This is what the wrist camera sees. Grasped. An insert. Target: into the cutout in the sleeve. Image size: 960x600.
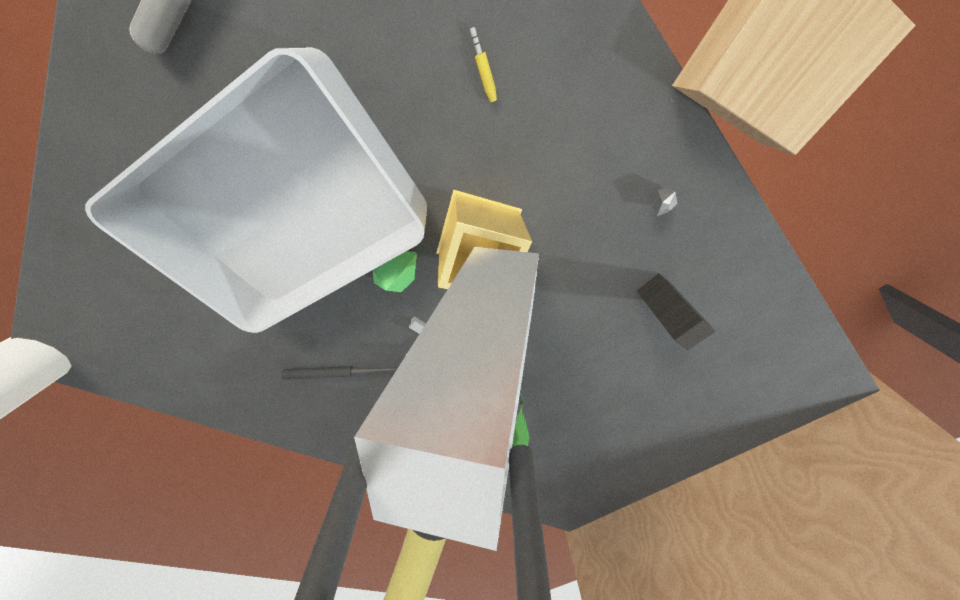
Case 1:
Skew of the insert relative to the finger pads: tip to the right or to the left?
Right
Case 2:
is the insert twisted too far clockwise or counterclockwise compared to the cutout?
counterclockwise
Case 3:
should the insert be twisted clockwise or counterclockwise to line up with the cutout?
clockwise
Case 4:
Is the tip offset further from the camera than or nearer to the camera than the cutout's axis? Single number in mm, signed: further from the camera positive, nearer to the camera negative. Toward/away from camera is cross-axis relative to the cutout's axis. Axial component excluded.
-0.3
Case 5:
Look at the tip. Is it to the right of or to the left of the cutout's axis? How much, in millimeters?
12.4 mm right
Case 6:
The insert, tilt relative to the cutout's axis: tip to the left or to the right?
Right
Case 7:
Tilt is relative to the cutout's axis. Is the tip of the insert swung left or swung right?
It's swung right.
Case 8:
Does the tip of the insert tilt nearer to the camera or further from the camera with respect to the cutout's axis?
Further
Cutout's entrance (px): (483, 265)
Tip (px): (504, 279)
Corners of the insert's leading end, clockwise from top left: (474, 246), (539, 253), (532, 309), (473, 302)
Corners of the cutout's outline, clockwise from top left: (463, 232), (521, 247), (500, 294), (447, 282)
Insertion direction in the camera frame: [-0.08, -0.60, 0.79]
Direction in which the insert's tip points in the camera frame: [0.21, -0.48, 0.85]
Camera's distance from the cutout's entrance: 24.9 cm
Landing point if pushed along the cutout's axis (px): (500, 261)
